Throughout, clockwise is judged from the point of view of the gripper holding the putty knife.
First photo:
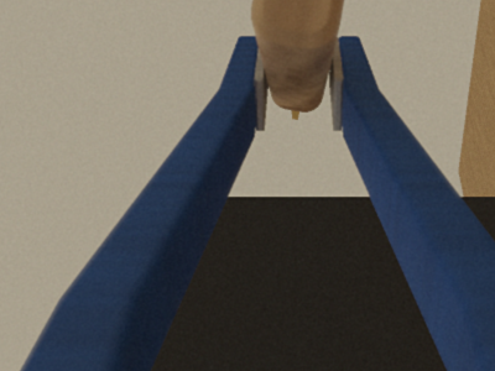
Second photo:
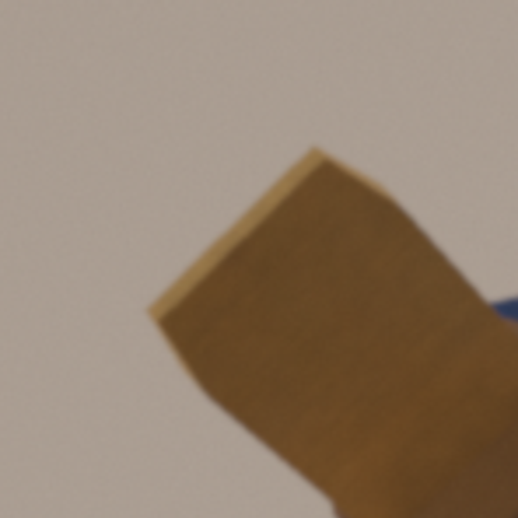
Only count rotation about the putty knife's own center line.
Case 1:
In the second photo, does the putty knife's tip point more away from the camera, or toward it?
Toward

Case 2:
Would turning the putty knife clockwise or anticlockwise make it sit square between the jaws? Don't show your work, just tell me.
Anticlockwise

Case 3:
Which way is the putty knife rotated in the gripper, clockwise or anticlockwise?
Clockwise
